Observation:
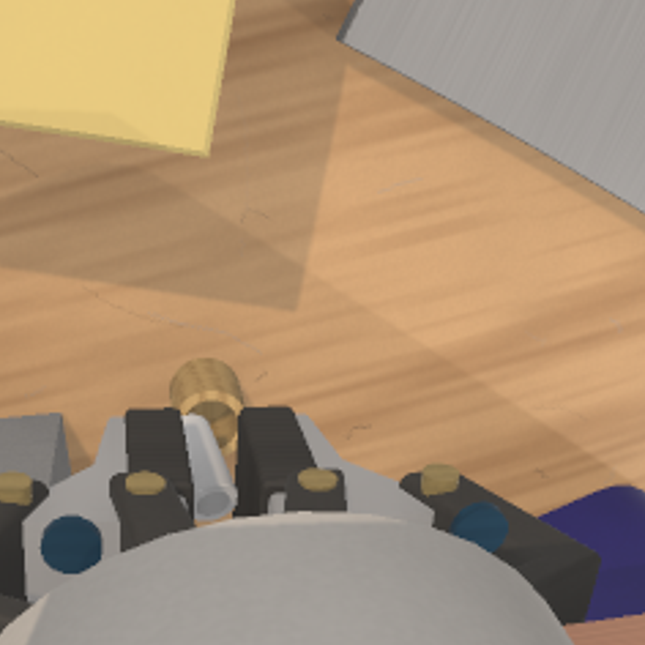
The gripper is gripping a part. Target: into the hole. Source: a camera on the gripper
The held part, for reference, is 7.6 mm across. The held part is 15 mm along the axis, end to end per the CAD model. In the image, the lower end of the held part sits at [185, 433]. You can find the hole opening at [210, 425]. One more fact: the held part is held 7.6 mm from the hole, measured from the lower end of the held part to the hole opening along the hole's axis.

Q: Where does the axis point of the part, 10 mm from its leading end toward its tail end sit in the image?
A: [204, 480]
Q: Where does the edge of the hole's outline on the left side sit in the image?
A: [182, 429]
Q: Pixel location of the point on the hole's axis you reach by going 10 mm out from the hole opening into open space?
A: [215, 454]
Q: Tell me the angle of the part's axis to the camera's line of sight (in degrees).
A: 46°
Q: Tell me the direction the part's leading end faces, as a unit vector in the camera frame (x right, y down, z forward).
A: [-0.23, -0.54, 0.81]
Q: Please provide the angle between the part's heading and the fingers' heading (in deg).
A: 21°
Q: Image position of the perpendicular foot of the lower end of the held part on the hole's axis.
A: [214, 447]
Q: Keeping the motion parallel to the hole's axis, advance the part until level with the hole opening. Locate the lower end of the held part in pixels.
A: [183, 412]
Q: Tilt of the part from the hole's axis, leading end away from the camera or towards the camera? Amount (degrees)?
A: towards, 19°
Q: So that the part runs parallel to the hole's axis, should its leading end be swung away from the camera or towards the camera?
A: away
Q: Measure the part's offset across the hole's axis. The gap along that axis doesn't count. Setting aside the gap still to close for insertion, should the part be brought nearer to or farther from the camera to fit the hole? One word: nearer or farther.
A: farther
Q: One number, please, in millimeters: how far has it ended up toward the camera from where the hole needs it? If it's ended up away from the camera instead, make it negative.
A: +3.0 mm
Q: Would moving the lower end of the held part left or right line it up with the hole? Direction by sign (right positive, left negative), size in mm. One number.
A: +4.0
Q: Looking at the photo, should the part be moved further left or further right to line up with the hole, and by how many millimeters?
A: Further right, 4.0 mm
